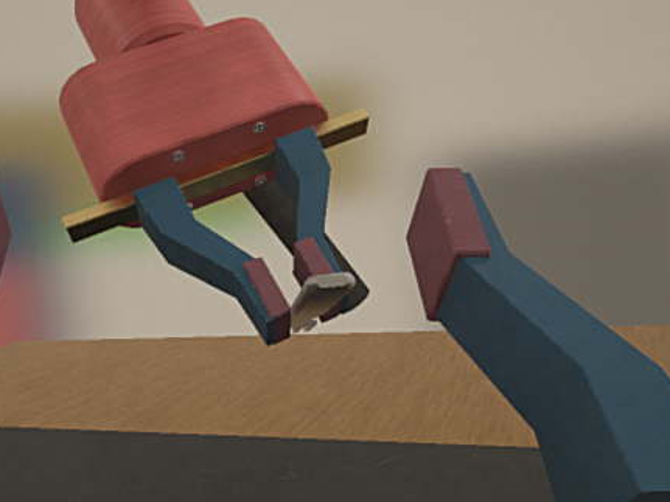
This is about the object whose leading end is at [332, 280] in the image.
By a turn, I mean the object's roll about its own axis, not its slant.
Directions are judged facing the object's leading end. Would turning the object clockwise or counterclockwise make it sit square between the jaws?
counterclockwise

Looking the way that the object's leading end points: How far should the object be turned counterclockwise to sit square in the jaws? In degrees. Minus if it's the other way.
-18
